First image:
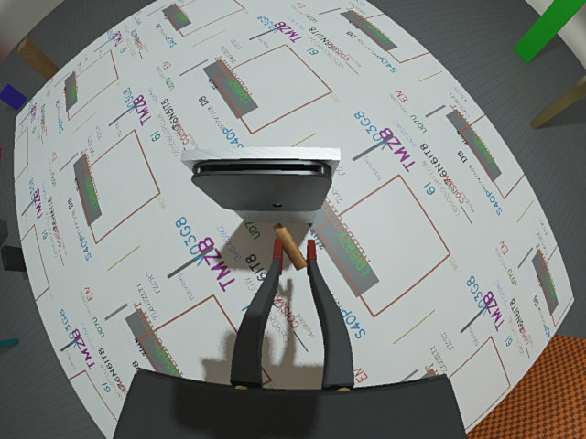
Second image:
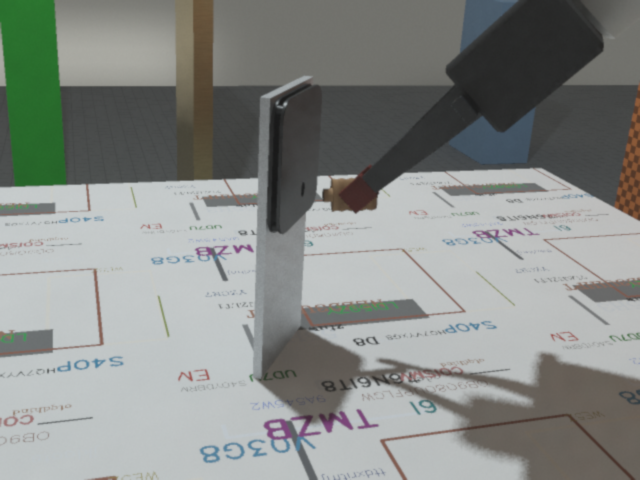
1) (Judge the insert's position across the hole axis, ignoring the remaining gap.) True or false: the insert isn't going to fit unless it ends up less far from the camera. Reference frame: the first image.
True
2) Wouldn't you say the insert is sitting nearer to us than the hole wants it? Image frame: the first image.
No
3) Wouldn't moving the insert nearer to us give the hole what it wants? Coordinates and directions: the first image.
Yes
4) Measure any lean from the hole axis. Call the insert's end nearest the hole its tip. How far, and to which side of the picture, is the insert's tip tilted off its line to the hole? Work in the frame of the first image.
32° to the left
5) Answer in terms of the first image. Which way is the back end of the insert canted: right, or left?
It's canted right.
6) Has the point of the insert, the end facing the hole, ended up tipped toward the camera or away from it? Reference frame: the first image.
Away from it
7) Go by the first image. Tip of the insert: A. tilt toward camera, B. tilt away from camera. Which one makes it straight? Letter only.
A
